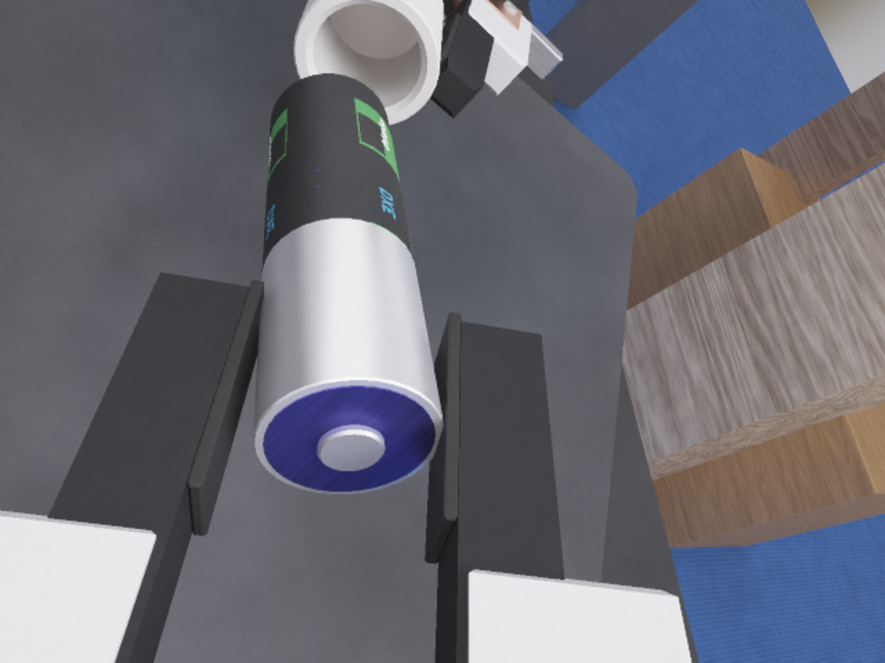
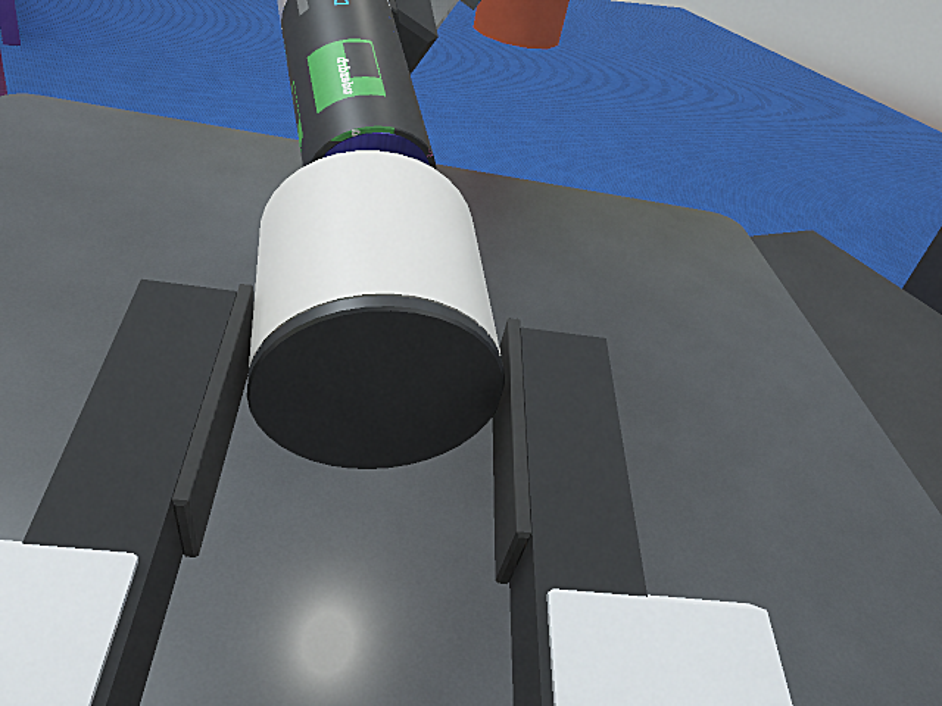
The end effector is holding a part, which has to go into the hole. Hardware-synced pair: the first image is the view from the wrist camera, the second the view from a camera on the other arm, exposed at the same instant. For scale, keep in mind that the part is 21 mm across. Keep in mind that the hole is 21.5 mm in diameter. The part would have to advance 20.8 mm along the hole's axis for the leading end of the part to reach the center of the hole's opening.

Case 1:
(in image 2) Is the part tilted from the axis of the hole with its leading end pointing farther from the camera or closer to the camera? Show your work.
Leading end at [372, 180]
50 mm back along its center line: [332, 2]
If it were straight, that would be at [361, 34]
The difference has a component of 34.5 px closer to the camera
At about 5.01 px/mm, that's 34.5 / 5.01 = 6.9 mm
Its tail end leans asin(6.9 / 50) = 8° that way, so its leading end points farther from the camera
Answer: farther
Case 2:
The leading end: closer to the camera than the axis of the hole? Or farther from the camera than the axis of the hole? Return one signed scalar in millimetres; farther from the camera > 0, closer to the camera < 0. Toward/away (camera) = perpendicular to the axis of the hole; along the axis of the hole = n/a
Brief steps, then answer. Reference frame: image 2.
Image 2: leading end at [372, 180], hole at [368, 239]
Image 1: leading end at [330, 128], hole at [366, 62]
Let g be the gap along the axis, d the offset away from image 2's camera, and s the offset to the right in image 2
s ≈ 1.2 mm
In image 2 it looks 9.3 mm out along the axis: 0.64 g - 0.77 d + 0.01 s = 9.3
In image 1 it looks 12.6 mm out along the axis: 0.44 g + 0.77 d - 0.46 s = 12.6
Solving: g = 20.8 mm, d = 5.2 mm
Answer: 5.2
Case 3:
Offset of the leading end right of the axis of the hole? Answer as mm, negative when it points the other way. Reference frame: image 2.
1.2
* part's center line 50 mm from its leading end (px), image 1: [342, 319]
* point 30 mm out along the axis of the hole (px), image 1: [348, 143]
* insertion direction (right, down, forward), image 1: [0.03, -0.72, 0.70]
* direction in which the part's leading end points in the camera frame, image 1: [-0.14, -0.70, 0.70]
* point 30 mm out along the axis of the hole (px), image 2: [361, 120]
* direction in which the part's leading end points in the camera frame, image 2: [0.22, 0.82, -0.53]
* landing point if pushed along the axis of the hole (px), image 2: [379, 267]
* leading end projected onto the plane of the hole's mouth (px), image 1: [344, 74]
